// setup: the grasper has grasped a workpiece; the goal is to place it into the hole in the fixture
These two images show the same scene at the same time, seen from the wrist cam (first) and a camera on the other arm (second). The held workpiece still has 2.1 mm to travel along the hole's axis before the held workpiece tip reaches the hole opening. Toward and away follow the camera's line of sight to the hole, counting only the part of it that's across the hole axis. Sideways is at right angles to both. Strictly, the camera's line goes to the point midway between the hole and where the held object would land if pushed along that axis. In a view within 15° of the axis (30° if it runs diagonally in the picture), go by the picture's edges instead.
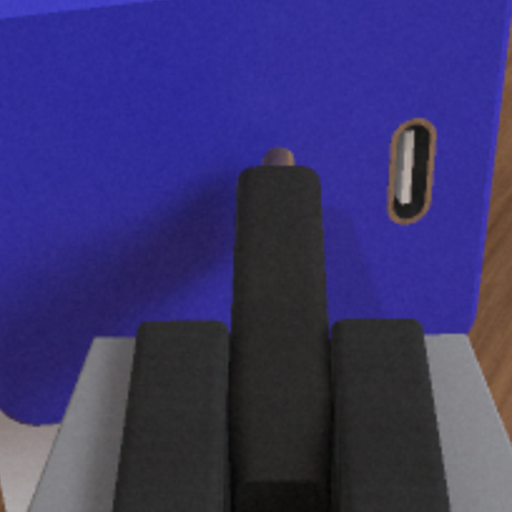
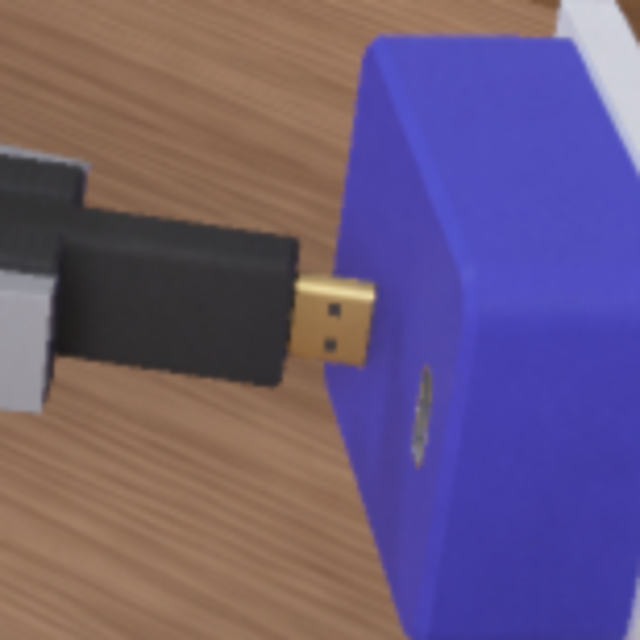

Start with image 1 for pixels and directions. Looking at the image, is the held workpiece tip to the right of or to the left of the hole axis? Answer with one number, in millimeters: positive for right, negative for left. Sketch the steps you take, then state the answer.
Leading end at [278, 193], hole at [411, 172]
Gap along the axis ≈ 2.1 mm
Pushed straight in, it lands at [271, 180]
Its miss has a component of 122.1 px left
Scale that way ≈ 12.52 px/mm
Offset = 122.1 / 12.52 = 9.8 mm
So: -9.8
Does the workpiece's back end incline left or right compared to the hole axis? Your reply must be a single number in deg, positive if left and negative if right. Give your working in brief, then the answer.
Leading end at [278, 193]
30 mm back along its center line: [280, 442]
If it were straight, that would be at [408, 430]
The difference has a component of 111.1 px left
At about 16.32 px/mm, that's 111.1 / 16.32 = 6.8 mm
Its back end leans asin(6.8 / 30) = 13° that way, so its leading end points right
So: 13
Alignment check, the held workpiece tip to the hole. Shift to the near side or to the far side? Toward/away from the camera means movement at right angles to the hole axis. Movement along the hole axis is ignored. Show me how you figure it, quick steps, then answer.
Image 1: leading end at [278, 193], hole at [411, 172]
Image 2: leading end at [372, 325], hole at [422, 416]
Let g be the gap along the axis, d the offset away from image 1's camera, and s the offset to the right in image 1
s ≈ -9.8 mm
In image 1 it looks -5.0 mm out along the axis: 0.58 g + 0.81 d + 0.06 s = -5.0
In image 2 it looks 4.2 mm out along the axis: 0.97 g + 0.02 d - 0.24 s = 4.2
Solving: g = 2.0 mm, d = -6.9 mm
So: Far side
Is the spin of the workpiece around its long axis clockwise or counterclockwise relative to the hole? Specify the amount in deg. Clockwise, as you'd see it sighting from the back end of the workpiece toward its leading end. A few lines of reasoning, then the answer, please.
Across its leading end, its midline runs from [262, 193] to [294, 193]
Matched to the hole, that would run from [262, 193] to [294, 193]
So it's rolled about 0°
So: 0°
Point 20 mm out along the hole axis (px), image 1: [507, 306]
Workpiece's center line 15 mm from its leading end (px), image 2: [198, 300]
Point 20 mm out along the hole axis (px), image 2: [185, 417]
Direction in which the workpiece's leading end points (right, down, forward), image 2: [0.98, 0.14, -0.11]
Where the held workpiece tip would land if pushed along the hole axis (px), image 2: [396, 325]
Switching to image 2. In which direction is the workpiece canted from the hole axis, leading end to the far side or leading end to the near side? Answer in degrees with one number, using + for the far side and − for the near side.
-13
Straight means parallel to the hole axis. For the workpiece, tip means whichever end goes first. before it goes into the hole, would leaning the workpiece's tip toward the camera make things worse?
yes
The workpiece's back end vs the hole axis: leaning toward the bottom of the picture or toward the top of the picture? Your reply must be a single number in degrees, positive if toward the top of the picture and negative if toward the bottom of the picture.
9
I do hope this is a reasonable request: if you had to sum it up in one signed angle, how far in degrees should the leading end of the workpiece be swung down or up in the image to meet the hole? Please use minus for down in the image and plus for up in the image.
+9°
